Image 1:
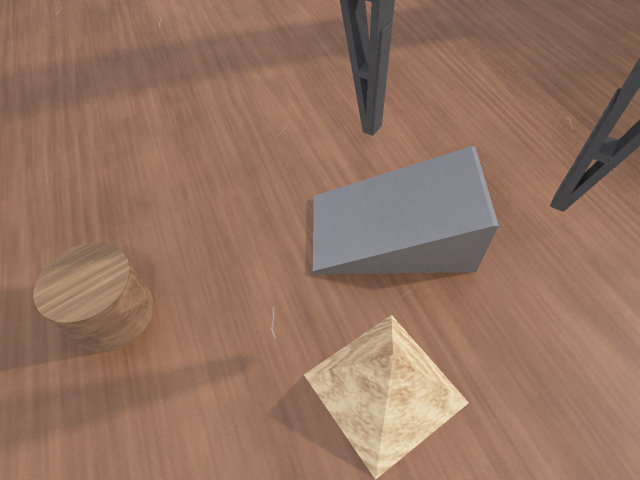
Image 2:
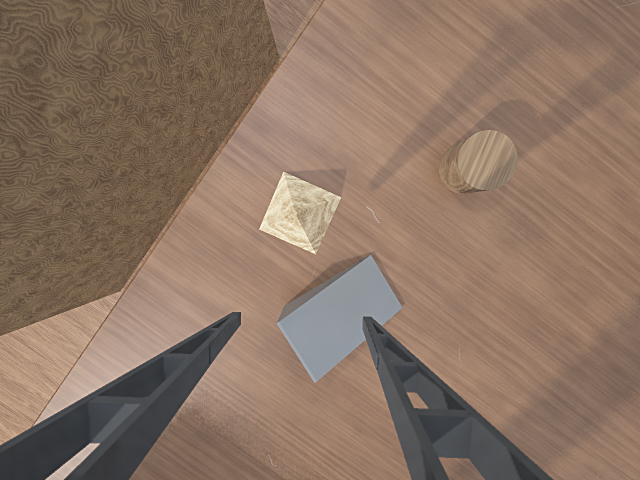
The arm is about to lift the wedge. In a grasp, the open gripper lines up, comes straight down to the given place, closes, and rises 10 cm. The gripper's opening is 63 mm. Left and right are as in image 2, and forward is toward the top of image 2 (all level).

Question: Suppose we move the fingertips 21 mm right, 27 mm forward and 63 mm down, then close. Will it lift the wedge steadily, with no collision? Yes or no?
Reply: No
